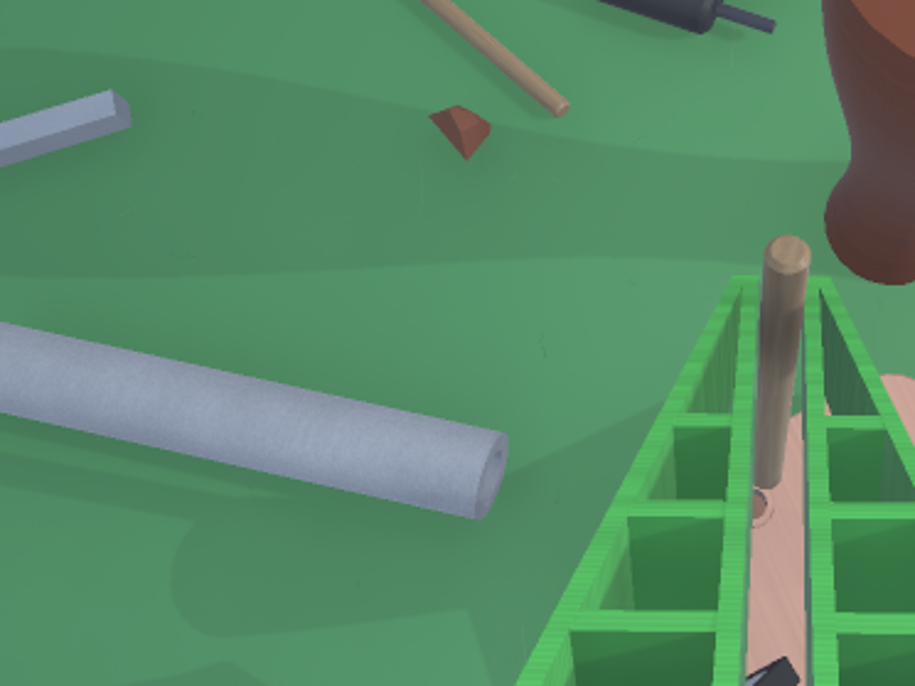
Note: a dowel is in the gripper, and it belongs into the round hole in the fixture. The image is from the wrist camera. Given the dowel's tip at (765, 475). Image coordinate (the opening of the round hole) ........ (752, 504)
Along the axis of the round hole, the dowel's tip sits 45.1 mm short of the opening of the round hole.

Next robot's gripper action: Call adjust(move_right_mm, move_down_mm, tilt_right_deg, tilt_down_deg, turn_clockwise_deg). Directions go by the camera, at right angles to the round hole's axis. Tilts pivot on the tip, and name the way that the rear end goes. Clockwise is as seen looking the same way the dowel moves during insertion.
adjust(-2.5, 1.9, -2, 17, 0)
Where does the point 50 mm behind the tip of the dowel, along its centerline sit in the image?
(779, 335)
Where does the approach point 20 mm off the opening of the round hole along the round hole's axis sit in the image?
(752, 497)
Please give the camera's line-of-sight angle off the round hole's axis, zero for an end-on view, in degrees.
4°
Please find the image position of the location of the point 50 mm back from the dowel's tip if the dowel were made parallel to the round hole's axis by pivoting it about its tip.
(768, 439)
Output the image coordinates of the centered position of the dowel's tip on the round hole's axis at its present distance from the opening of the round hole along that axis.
(751, 486)
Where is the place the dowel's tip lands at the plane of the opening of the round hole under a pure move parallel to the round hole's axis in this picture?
(763, 494)
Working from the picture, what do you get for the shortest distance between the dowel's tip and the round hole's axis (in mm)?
3.1 mm
